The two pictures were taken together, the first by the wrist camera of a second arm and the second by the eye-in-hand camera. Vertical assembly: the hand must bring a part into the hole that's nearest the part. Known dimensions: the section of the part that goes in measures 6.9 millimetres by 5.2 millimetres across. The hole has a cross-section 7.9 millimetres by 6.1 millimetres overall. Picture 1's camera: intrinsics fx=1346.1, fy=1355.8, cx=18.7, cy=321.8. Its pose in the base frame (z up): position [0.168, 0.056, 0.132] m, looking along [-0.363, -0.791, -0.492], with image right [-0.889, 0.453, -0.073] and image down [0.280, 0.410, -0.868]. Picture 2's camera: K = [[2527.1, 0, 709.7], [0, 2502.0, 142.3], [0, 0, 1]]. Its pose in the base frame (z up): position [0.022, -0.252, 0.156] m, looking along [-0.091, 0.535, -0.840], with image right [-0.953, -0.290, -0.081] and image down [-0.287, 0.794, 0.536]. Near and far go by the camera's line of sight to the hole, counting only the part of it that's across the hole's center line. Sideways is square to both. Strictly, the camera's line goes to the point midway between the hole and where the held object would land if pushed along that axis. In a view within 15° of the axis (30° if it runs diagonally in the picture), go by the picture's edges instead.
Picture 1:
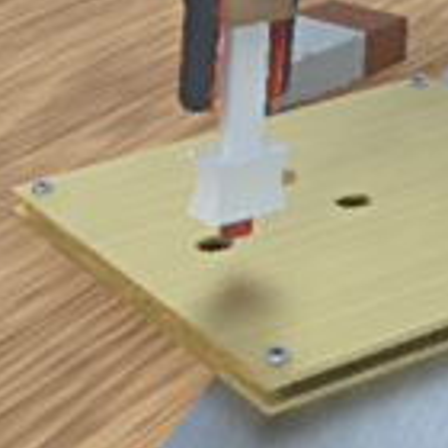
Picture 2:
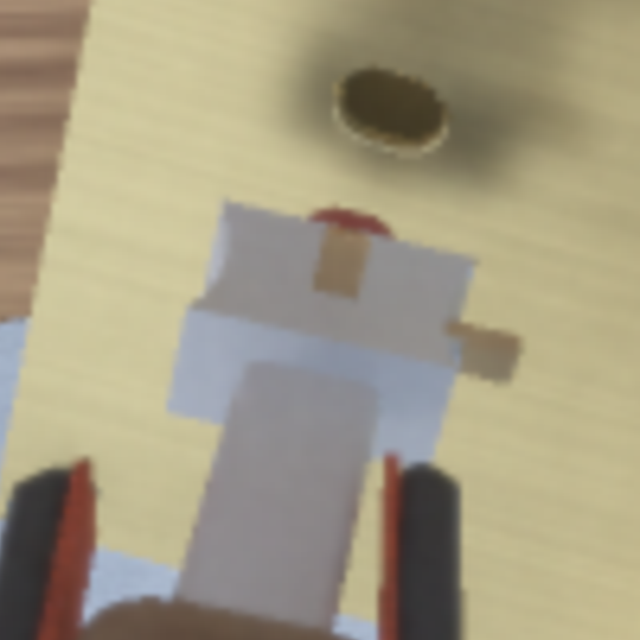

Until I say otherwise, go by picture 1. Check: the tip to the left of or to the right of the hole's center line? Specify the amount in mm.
4.2 mm right
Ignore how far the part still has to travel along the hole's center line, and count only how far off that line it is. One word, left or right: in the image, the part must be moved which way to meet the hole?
left
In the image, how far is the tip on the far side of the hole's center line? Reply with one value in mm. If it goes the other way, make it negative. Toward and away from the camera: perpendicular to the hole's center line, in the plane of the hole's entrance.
-6.4
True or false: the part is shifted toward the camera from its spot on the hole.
True
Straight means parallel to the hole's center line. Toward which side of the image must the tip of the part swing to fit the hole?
Right
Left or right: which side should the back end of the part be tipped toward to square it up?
Left
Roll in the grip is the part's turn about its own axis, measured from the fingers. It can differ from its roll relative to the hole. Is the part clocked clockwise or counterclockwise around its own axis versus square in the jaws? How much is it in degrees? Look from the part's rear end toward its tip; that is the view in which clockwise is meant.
12.0 deg clockwise
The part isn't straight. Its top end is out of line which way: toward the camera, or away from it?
away
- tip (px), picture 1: (235, 233)
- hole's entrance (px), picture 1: (214, 243)
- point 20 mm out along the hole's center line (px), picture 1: (214, 152)
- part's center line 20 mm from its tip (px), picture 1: (240, 137)
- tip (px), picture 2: (349, 238)
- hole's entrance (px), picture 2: (390, 111)
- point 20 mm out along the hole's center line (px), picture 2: (332, 274)
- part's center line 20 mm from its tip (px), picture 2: (303, 418)
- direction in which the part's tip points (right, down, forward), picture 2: [0.03, -0.55, 0.84]
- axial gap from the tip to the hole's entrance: 5.5 mm
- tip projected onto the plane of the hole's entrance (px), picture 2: (364, 195)
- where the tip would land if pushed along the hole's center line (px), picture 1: (235, 257)
